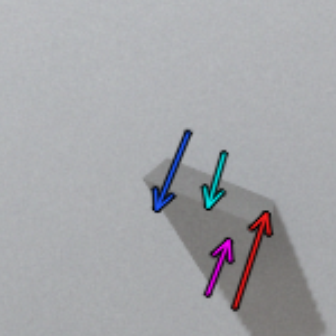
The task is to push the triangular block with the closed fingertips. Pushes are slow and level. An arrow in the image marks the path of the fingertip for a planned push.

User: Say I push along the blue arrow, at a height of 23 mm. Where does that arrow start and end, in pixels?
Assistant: From (188, 132) to (156, 209)

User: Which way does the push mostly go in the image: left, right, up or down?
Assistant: down

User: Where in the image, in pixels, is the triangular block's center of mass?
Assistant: (215, 217)

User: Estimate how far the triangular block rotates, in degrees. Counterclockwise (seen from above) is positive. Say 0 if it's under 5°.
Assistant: 50
